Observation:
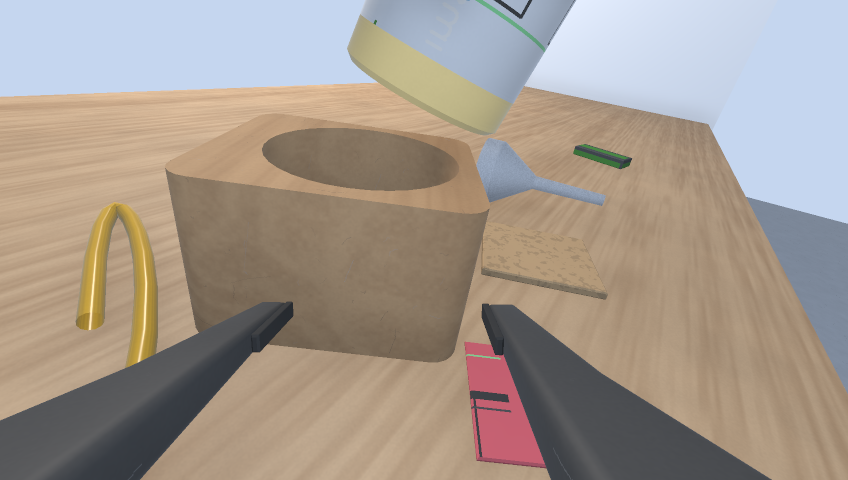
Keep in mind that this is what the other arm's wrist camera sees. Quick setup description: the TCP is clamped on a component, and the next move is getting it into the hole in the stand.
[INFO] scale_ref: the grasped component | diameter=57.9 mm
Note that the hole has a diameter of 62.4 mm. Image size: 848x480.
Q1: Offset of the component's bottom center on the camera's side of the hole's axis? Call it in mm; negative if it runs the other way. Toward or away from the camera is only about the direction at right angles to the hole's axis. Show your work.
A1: Bottom at [422, 95], hole at [365, 153]
Gap along the axis ≈ 17.6 mm
Pushed straight in, it lands at [415, 144]
Its miss has a component of 15.0 px away from the camera
Scale that way ≈ 0.8 px/mm
Offset = 15.0 / 0.8 = 18.8 mm
So: -18.8

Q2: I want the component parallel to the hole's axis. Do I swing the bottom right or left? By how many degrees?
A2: Right, 20°

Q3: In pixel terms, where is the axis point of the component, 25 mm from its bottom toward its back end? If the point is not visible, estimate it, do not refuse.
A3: [458, 23]

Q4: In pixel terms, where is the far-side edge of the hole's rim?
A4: [372, 130]

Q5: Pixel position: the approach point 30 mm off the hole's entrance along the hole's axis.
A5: [372, 52]

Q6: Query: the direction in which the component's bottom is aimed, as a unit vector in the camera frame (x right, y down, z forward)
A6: [-0.46, 0.78, 0.42]

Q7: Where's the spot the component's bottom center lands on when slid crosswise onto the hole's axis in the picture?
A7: [369, 97]
